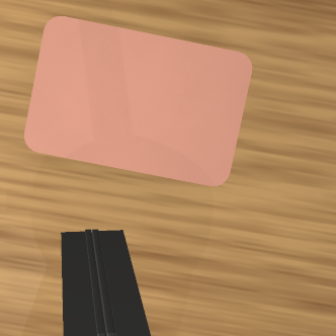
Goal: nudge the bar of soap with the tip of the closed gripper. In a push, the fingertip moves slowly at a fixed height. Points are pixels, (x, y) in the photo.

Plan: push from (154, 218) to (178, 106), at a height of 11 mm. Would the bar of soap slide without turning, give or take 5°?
No
